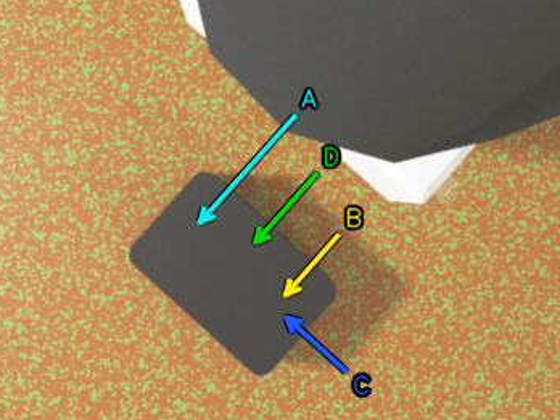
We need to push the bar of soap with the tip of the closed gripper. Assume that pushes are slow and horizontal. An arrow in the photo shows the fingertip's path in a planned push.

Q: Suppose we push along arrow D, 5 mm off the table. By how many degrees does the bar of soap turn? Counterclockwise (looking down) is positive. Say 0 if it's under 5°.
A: 0
